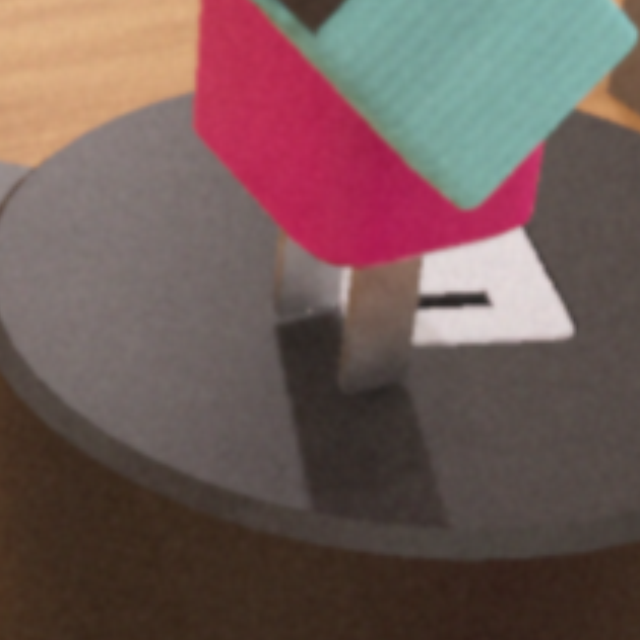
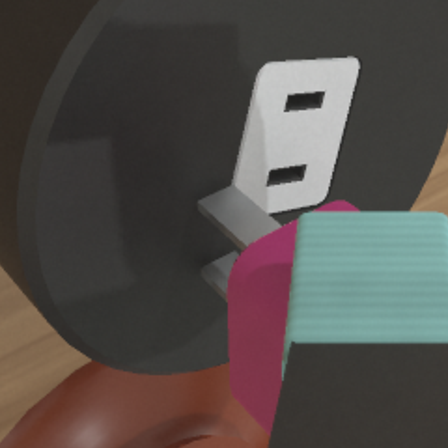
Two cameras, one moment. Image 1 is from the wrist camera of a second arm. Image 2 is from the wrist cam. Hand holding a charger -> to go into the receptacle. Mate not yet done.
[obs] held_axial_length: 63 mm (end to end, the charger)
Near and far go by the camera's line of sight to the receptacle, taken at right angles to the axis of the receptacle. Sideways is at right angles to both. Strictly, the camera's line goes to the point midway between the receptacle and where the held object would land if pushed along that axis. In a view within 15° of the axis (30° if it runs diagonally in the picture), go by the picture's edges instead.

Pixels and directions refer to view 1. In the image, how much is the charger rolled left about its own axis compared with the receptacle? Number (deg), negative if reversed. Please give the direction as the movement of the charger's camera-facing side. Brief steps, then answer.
Across its leading end, its midline runs from [307, 353] to [368, 338]
Matched to the receptacle, that would run from [304, 347] to [372, 344]
So it's rolled about 17° right
So: -17
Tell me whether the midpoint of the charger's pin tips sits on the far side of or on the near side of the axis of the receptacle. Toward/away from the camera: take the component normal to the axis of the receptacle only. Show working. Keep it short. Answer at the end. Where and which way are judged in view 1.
View 1: leading end at [338, 346], receptacle at [434, 264]
View 2: leading end at [215, 229], receptacle at [295, 138]
Let g be the gap along the axis, d the offset away from view 1's camera, and s the offset to the right in view 1
s ≈ -8.1 mm
In view 1 it looks -8.4 mm out along the axis: 0.85 g + 0.52 d + 0.01 s = -8.4
In view 2 it looks 17.9 mm across the axis (down is positive): -0.97 d - 0.25 s = 17.9
Solving: g = 0.2 mm, d = -16.4 mm
So: Near side
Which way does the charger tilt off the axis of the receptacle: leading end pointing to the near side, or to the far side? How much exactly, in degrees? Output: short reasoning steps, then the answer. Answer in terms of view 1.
If it were straight, the charger would be seen about 56° from end-on
It's seen about 54° from end-on
Its back end leans 56 - 54 = 2° to the near side, so its leading end points to the far side
So: 2 degrees to the far side
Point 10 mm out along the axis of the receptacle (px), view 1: [446, 174]
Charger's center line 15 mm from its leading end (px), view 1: [353, 206]
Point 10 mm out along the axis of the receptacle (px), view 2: [337, 167]
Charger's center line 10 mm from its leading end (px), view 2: [254, 265]
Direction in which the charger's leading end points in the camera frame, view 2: [-0.66, -0.37, 0.65]
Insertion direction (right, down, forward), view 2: [-0.67, -0.34, 0.66]
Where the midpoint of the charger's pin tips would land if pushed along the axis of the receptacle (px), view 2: [214, 228]
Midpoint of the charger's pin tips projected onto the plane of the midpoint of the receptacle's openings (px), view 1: [337, 349]
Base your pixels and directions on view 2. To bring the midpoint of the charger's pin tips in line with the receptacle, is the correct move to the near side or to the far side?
Far side
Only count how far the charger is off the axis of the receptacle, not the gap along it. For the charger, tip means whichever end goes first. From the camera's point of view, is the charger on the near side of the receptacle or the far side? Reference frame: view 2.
The near side.
